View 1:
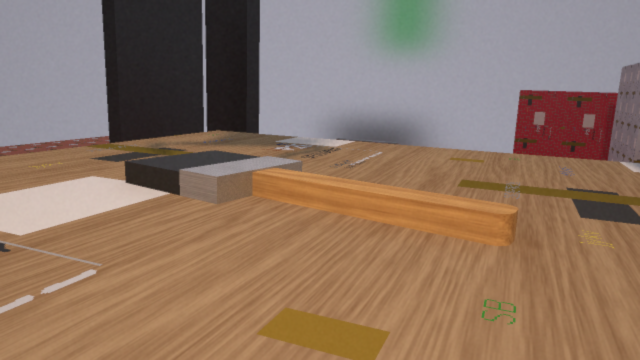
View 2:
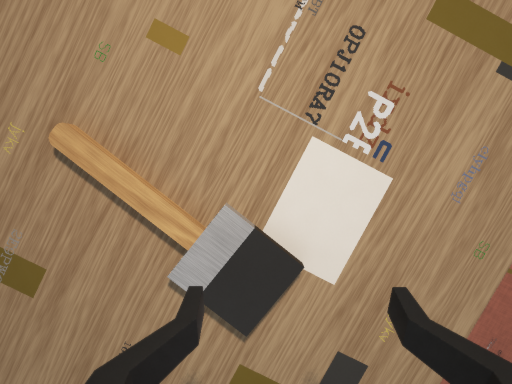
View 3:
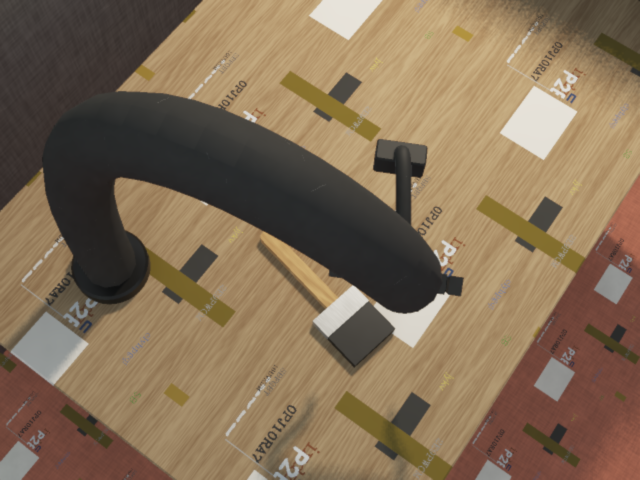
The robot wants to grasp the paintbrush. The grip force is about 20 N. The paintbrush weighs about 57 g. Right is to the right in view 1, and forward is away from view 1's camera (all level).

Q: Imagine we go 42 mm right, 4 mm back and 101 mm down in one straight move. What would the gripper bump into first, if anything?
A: Nothing
